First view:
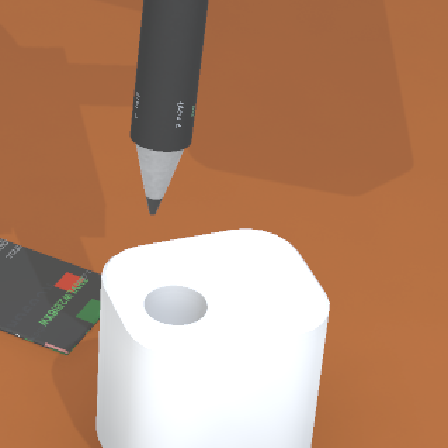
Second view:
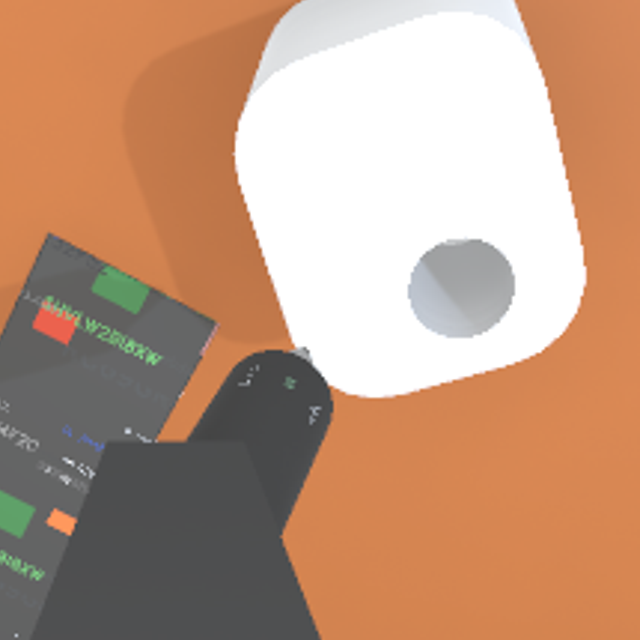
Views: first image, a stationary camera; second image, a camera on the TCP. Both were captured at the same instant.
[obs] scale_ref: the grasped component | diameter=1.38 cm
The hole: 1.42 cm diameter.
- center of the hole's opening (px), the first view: (175,305)
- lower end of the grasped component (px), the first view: (152,213)
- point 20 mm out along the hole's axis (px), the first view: (180,232)
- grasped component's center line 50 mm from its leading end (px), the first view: (175,5)
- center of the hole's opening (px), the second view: (461,289)
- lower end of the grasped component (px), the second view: (304,352)
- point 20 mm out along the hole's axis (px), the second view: (467,346)
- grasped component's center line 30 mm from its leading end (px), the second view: (258,439)
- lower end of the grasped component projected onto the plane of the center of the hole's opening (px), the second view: (308,323)
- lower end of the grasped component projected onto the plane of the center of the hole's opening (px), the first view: (150,249)
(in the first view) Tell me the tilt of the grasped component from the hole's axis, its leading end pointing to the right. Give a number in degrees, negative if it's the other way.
-3
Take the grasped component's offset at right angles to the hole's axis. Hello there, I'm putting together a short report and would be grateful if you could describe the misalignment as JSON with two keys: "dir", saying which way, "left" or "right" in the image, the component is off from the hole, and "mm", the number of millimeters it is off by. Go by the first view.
{"dir": "left", "mm": 6}
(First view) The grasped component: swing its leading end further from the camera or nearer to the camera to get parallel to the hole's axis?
further
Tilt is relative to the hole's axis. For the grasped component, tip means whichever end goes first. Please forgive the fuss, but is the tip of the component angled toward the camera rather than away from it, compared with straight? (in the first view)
Yes
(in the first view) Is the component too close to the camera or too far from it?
Too far
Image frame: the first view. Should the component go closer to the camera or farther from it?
Closer
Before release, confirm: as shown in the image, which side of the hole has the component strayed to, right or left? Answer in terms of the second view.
Left
